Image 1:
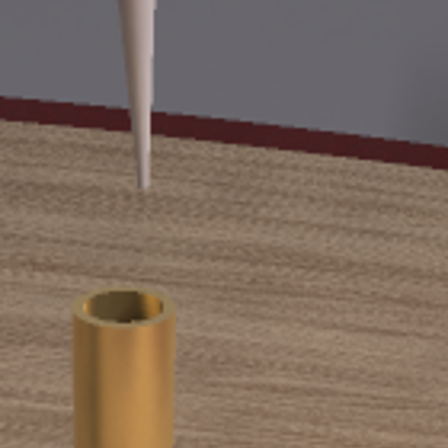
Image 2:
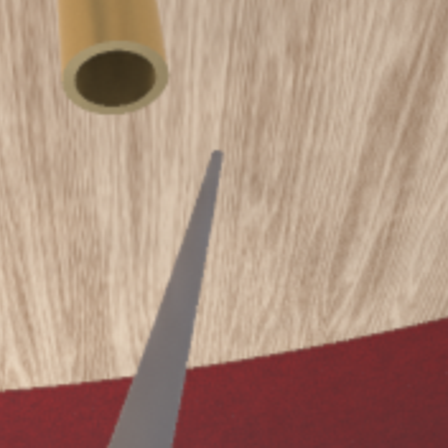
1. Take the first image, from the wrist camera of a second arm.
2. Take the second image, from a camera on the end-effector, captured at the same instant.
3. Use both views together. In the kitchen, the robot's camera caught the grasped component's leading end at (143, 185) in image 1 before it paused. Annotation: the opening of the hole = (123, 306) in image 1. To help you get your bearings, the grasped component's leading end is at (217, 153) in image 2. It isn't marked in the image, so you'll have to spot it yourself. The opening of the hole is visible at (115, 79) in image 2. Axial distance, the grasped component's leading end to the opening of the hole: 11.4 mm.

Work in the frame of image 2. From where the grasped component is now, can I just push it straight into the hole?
Not yet. Swing the grasped component's back end 18 degrees right and 3 degrees away from the camera, pivoting on its tip. Move the grasped component 10 mm left and 2 mm toward the camera. Then guide it straight in.
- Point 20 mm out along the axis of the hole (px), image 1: (124, 139)
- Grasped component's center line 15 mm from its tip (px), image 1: (139, 78)
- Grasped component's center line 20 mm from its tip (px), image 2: (179, 304)
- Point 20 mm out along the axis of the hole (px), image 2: (130, 218)
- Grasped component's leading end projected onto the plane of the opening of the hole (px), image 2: (203, 79)
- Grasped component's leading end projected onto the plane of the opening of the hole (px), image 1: (142, 274)
